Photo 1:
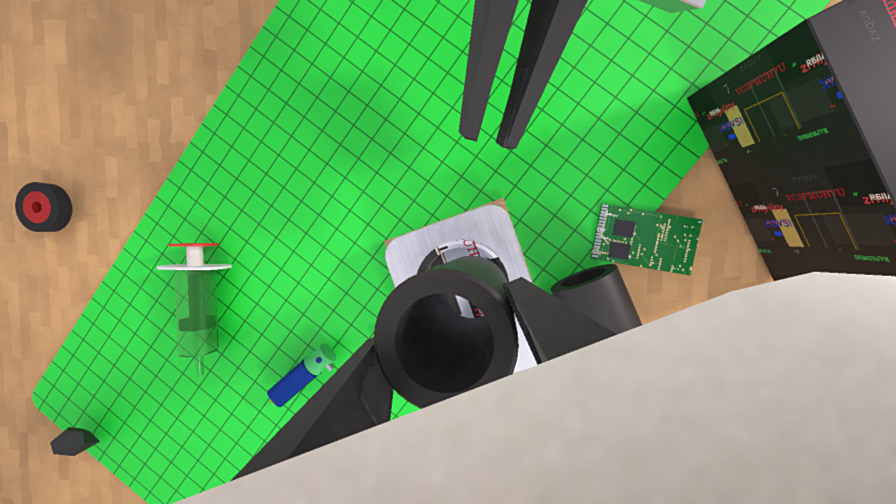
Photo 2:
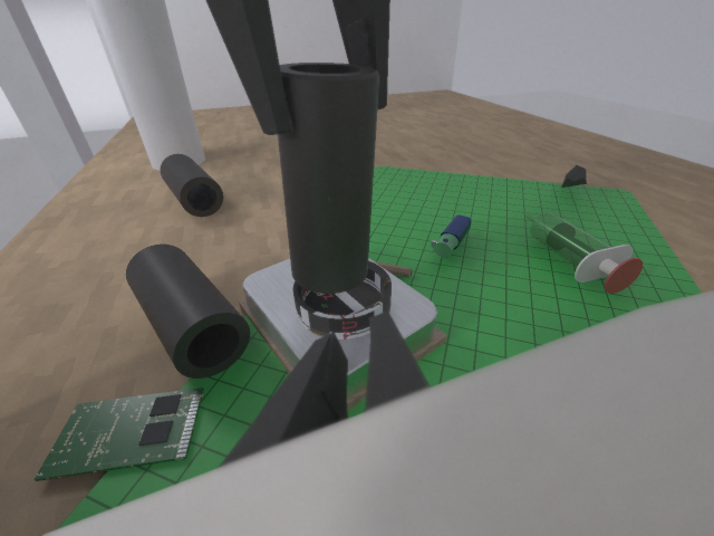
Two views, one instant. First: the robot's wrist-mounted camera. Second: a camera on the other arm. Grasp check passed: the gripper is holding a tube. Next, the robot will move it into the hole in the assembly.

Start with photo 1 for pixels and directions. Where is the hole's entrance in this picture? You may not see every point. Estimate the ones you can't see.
(461, 287)
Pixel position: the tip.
(471, 292)
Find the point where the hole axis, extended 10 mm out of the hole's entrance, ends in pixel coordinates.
(460, 290)
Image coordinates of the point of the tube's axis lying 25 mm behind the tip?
(466, 301)
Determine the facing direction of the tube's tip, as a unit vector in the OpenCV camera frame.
[0.15, -0.03, 0.99]
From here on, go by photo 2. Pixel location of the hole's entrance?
(342, 284)
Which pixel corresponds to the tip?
(329, 269)
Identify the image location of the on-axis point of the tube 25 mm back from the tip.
(329, 226)
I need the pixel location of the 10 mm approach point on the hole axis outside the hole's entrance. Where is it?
(341, 269)
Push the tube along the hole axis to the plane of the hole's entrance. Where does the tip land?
(331, 285)
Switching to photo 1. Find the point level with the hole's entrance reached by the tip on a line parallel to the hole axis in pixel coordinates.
(472, 289)
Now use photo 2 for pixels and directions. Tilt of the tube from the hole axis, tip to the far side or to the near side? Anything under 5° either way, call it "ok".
ok
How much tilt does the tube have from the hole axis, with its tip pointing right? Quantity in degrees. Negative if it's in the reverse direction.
-2.9
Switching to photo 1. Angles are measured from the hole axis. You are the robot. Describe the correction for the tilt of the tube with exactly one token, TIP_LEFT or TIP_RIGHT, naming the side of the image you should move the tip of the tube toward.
TIP_LEFT
